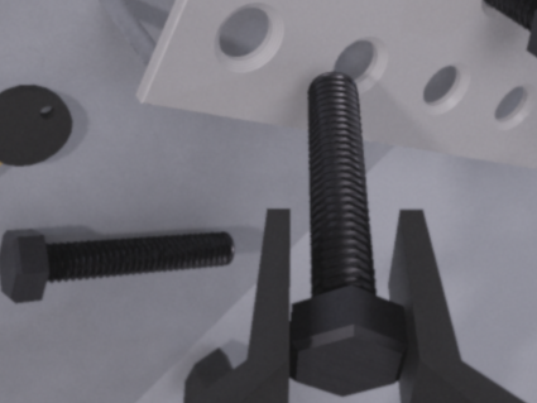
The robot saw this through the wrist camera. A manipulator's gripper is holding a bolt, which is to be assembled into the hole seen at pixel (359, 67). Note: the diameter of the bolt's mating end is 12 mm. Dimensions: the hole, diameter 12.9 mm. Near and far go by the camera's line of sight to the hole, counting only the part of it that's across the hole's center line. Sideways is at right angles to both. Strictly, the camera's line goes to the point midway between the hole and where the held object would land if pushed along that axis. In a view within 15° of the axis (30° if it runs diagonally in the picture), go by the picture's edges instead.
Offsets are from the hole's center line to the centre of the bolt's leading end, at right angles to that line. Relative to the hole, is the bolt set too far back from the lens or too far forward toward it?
Too far forward toward the lens, 8.4 mm.

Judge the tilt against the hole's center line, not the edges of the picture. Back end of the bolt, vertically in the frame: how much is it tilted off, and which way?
24.4°, down

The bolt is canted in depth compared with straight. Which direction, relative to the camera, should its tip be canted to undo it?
Toward the camera

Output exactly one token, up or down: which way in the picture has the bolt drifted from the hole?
down
